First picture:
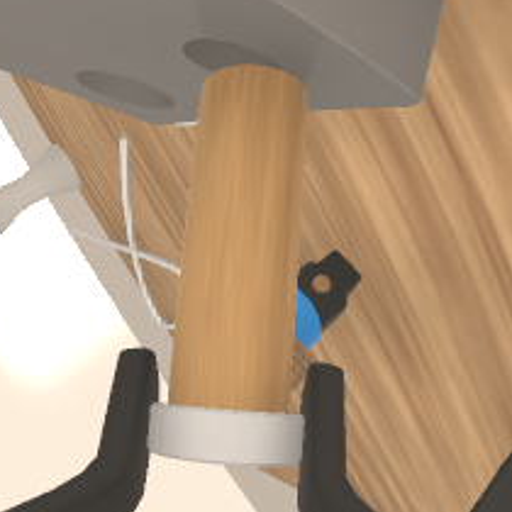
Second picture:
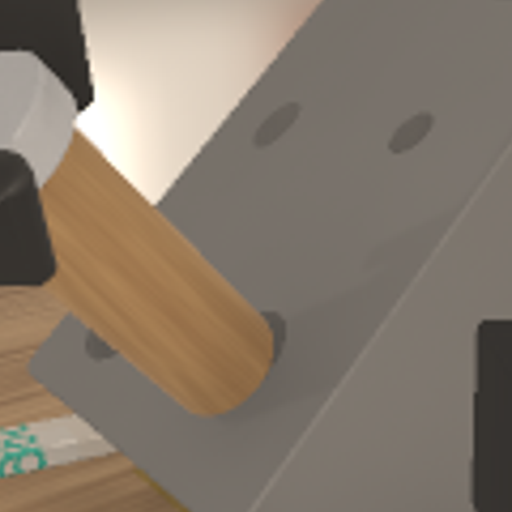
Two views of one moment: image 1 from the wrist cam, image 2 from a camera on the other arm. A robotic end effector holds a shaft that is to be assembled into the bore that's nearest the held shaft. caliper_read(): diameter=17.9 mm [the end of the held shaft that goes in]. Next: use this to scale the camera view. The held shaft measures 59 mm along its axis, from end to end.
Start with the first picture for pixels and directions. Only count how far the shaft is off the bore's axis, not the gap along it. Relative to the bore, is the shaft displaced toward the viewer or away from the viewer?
Toward the viewer
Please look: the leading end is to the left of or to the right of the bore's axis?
right
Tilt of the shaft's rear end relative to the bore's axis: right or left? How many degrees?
right, 9.7°
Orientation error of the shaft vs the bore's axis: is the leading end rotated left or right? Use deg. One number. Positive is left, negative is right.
+9.7
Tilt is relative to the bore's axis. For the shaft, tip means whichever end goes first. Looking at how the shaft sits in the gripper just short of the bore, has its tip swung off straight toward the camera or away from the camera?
Its tip has swung 14.6° away from the camera.
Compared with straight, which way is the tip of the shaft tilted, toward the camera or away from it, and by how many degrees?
Away from the camera, 14.6°
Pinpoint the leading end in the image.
(254, 93)
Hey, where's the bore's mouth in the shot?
(233, 62)
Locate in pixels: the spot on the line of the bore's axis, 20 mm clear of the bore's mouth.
(200, 168)
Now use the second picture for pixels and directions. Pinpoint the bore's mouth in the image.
(241, 358)
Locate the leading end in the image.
(222, 360)
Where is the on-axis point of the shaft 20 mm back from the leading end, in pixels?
(148, 292)
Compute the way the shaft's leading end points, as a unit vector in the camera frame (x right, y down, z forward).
[0.50, 0.60, 0.62]
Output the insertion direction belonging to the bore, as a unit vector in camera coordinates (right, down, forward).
[0.66, 0.66, 0.37]
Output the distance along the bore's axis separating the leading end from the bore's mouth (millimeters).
5 mm
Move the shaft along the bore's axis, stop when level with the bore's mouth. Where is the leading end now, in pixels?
(245, 381)
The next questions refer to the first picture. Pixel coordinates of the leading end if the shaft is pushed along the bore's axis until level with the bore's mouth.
(263, 65)
